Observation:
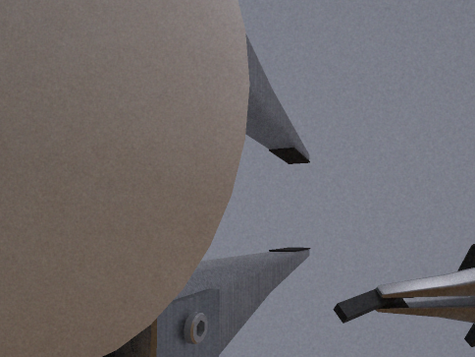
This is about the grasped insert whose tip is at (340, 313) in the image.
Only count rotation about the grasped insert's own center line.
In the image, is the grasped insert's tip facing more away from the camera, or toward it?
toward
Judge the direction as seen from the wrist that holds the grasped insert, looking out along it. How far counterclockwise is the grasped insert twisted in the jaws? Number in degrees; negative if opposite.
13.5
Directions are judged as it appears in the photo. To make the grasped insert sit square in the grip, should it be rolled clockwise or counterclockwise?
counterclockwise
